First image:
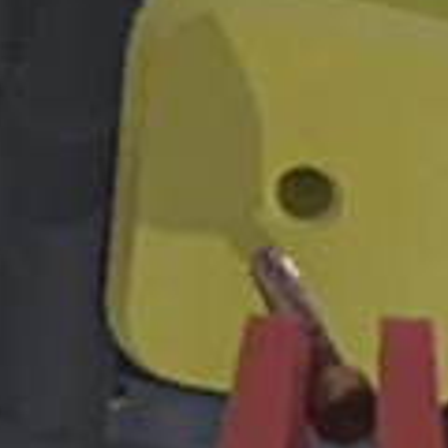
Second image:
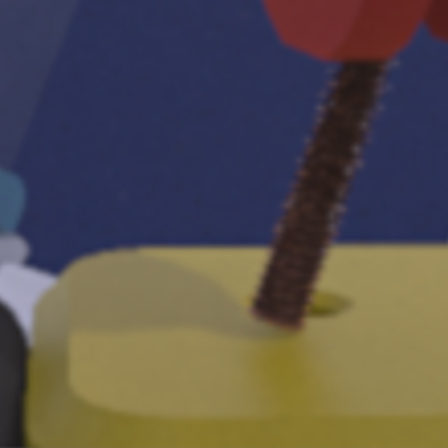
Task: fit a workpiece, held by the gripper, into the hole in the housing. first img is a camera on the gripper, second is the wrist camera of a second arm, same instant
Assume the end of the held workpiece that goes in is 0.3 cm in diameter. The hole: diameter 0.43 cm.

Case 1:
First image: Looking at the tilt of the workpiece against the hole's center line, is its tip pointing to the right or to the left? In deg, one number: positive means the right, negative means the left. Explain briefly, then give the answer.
Tip at x=266, y=263
10 mm back along its center line: x=305, y=336
If it were straight, that would be at x=255, y=338
The difference has a component of 49.4 px to the right
At about 14.89 px/mm, that's 49.4 / 14.89 = 3.3 mm
Its tail end leans asin(3.3 / 10) = 19° that way, so its tip points to the left
=> -19

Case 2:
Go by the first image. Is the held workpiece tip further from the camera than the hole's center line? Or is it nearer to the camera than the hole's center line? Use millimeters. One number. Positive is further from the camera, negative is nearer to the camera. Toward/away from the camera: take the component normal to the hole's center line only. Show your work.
The first image: tip at x=266, y=263, hole at x=303, y=198
The second image: tip at x=274, y=321, hole at x=297, y=303
Let g be the gap along the axis, d the offset away from the first image's camera, and s the offset to the right in the first image
s ≈ -2.0 mm
In the first image it looks 5.0 mm out along the axis: 0.46 g + 0.89 d + 0.02 s = 5.0
In the second image it looks -0.9 mm out along the axis: 0.97 g - 0.26 d + 0.04 s = -0.9
Solving: g = 0.6 mm, d = 5.4 mm
=> 5.4

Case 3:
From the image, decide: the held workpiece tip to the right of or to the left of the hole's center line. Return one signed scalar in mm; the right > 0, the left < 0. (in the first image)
-2.0
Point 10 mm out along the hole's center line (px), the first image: x=295, y=269
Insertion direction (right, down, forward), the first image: [0.00, -0.65, 0.76]
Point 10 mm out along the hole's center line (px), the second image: x=298, y=106
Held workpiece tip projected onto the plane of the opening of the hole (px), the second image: x=274, y=334
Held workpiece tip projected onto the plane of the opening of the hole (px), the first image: x=267, y=259

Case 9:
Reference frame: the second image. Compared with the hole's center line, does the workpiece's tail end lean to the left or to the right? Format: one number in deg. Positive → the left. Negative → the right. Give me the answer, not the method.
-19
